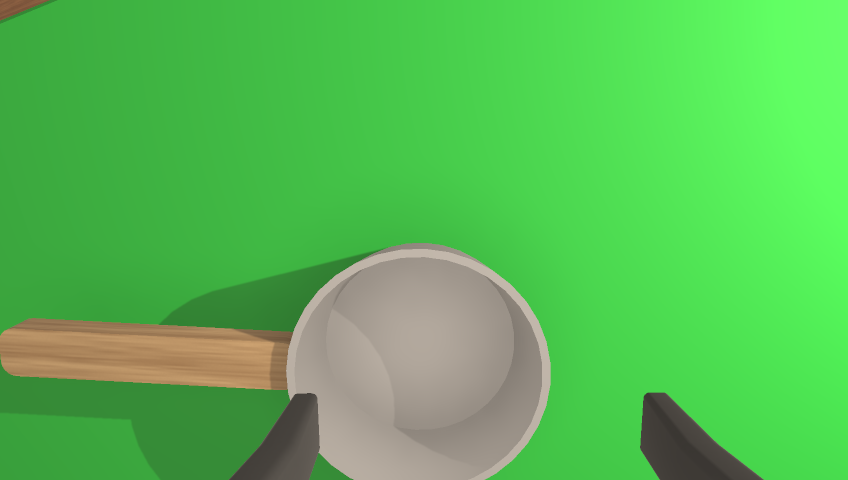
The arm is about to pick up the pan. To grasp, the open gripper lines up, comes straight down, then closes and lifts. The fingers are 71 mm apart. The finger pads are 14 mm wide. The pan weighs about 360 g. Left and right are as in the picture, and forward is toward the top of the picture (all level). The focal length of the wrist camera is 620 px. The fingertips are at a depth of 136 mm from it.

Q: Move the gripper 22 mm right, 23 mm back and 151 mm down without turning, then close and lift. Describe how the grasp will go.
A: It swings in the fingers, since they grip too far from its center of mass.
